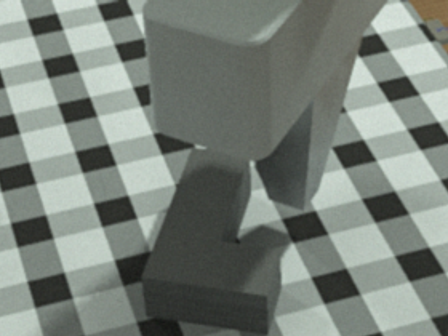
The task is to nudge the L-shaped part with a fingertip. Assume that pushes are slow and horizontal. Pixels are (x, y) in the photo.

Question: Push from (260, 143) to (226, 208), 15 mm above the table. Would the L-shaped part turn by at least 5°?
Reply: No
